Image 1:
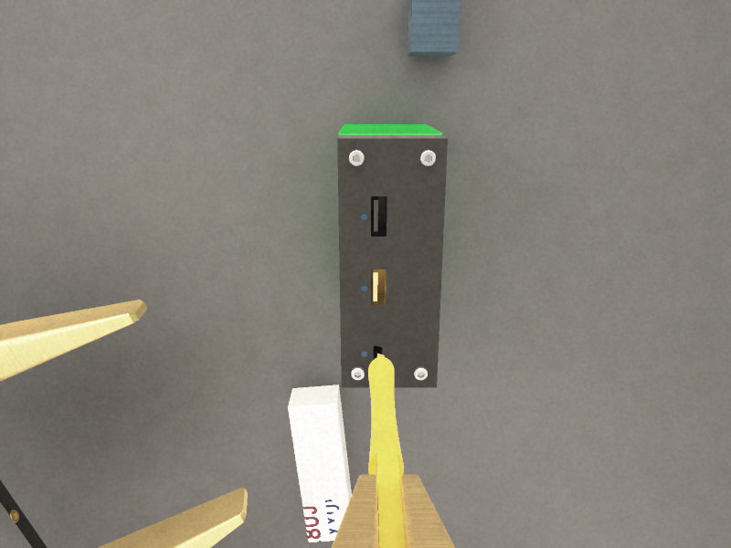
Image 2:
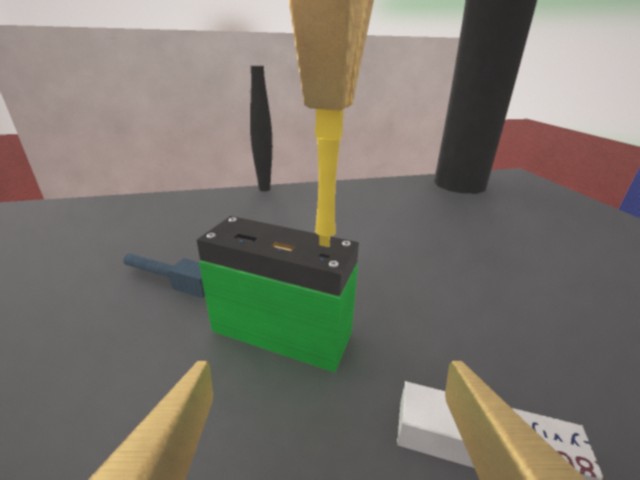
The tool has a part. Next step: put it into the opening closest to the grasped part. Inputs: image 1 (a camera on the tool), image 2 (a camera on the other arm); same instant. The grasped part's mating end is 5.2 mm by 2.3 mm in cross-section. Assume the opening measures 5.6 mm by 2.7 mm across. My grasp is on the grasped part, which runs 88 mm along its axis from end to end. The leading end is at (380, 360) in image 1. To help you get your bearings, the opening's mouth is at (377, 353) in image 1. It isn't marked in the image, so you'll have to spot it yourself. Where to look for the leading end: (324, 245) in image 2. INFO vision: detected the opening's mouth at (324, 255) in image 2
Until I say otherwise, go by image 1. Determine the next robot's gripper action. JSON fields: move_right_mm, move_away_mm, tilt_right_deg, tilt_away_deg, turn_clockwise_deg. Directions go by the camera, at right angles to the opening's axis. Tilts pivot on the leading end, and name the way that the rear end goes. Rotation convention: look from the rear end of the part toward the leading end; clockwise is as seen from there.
{"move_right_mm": -0.8, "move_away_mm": 0.3, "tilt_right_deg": 0, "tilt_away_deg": 0, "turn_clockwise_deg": -1}
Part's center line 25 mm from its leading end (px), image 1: (382, 403)
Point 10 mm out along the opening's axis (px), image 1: (378, 368)
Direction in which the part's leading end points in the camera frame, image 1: [0.00, -0.31, 0.95]
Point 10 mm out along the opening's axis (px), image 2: (325, 238)
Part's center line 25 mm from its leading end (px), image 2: (326, 198)
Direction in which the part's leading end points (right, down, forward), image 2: [-0.02, 0.87, 0.49]
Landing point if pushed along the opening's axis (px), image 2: (324, 254)
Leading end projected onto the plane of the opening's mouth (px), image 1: (380, 352)
